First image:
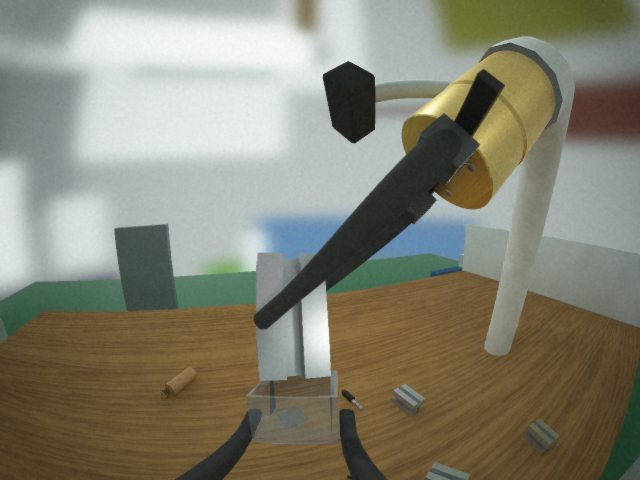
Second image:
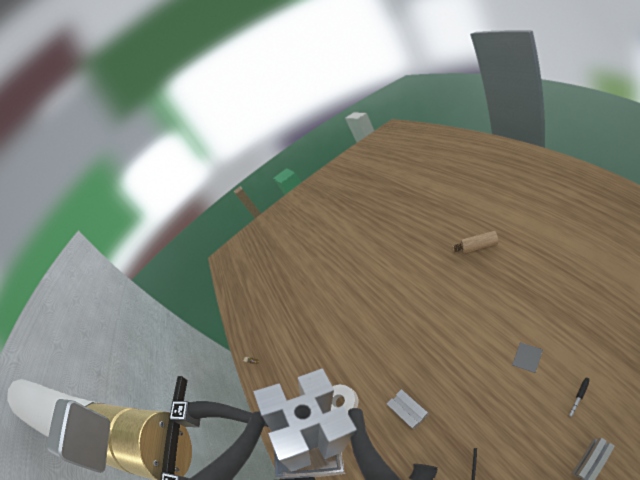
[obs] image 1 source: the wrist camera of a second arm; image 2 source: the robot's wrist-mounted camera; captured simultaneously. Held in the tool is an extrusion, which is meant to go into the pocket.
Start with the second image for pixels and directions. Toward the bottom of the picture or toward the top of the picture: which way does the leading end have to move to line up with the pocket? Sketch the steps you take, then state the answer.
Leading end at (306, 439), pocket at (306, 445)
Gap along the axis ≈ 4.4 mm
Pushed straight in, it lands at (307, 440)
Its miss has a component of 4.6 px toward the top of the picture
Scale that way ≈ 1.58 px/mm
Offset = 4.6 / 1.58 = 2.9 mm
Final answer: down
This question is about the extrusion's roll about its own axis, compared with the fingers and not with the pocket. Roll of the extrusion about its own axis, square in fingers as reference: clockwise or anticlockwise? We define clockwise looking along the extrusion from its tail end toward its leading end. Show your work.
Across its leading end, its midline runs from (281, 448) to (331, 429)
Square in the fingers, that would run from (279, 438) to (333, 438)
So it's rolled about 23° anticlockwise
Final answer: anticlockwise
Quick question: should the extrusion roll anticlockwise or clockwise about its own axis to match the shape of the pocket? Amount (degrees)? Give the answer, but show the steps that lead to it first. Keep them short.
Across its leading end, its midline runs from (281, 448) to (331, 429)
Matched to the pocket, that would run from (279, 440) to (333, 437)
So it's rolled about 18° anticlockwise
Final answer: clockwise, 18 degrees
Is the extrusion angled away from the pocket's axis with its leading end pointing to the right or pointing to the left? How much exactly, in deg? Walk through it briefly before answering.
Leading end at (306, 439)
50 mm back along its center line: (303, 415)
If it were straight, that would be at (287, 416)
The difference has a component of 15.5 px to the right
At about 2.51 px/mm, that's 15.5 / 2.51 = 6.2 mm
Its tail end leans asin(6.2 / 50) = 7° that way, so its leading end points to the left
Final answer: left, 7 degrees
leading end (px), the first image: (290, 373)
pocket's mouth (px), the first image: (297, 382)
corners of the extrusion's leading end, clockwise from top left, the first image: (258, 370), (314, 367), (331, 376), (259, 380)
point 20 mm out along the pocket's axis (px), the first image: (294, 342)
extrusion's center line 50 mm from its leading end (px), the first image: (286, 271)
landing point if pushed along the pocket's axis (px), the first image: (291, 382)
